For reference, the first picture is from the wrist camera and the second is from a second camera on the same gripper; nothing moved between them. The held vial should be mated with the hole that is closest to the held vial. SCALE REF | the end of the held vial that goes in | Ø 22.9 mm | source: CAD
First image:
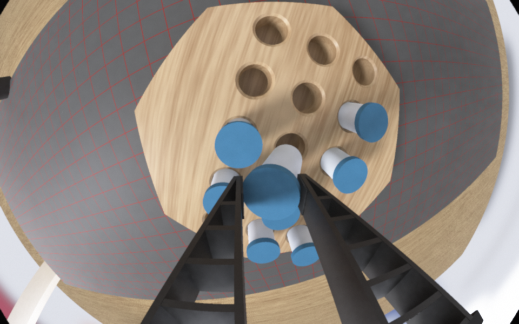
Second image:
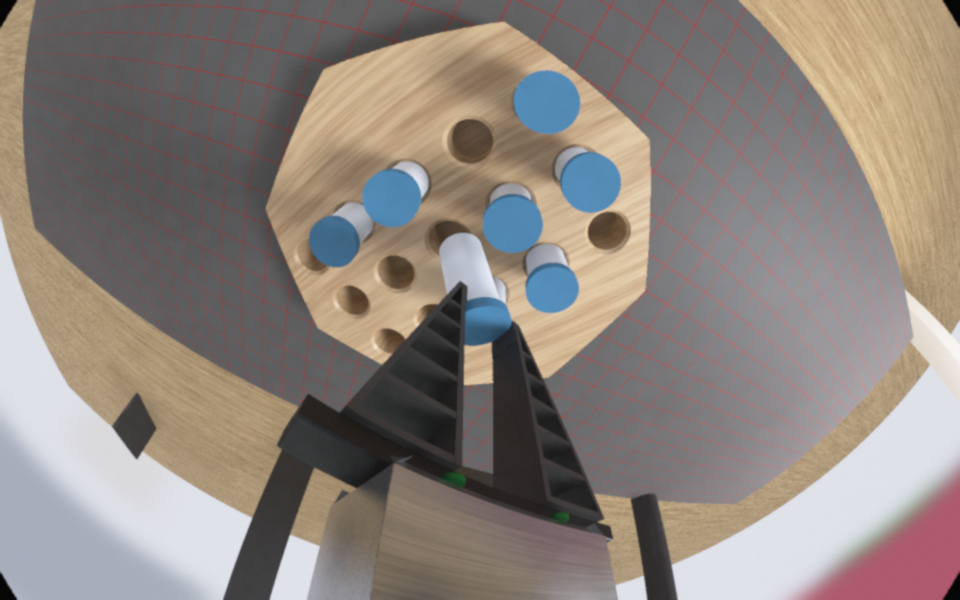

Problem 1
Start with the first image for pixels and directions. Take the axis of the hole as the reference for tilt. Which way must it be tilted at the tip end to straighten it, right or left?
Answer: left

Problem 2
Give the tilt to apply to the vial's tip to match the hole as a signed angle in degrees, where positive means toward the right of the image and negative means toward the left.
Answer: -21°

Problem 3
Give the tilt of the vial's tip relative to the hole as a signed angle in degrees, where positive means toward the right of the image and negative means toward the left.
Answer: +21°

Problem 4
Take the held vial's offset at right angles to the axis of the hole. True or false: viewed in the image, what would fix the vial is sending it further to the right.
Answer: True

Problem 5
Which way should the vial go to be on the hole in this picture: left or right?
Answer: right

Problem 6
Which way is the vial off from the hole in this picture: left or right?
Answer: left

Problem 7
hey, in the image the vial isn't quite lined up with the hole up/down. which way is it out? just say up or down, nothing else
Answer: down
